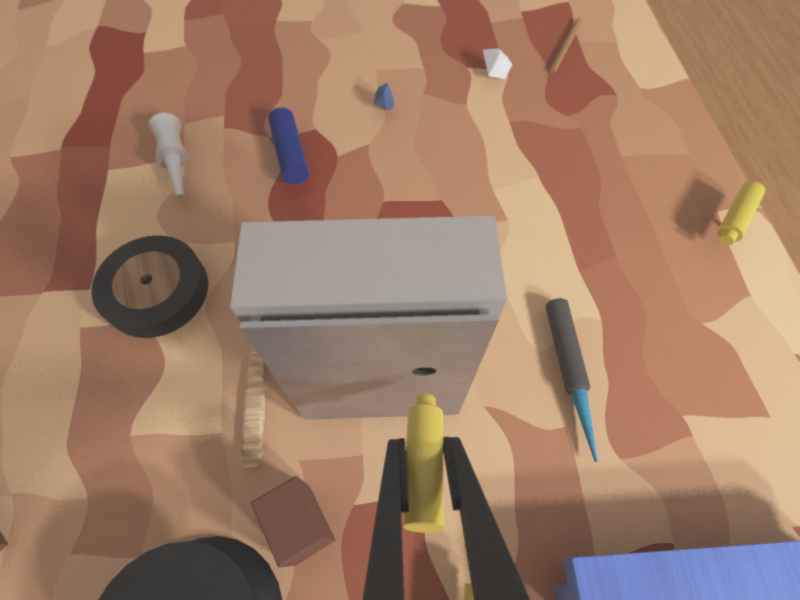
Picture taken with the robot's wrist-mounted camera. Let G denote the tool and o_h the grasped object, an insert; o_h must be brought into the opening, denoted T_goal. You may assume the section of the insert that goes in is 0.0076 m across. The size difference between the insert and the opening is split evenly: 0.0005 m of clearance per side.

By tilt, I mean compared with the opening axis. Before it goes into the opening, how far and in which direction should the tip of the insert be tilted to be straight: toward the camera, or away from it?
11° toward the camera

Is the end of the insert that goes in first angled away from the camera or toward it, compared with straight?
away

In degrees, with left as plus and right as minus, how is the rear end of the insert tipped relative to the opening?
+4°

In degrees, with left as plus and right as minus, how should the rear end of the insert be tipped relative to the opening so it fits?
-4°
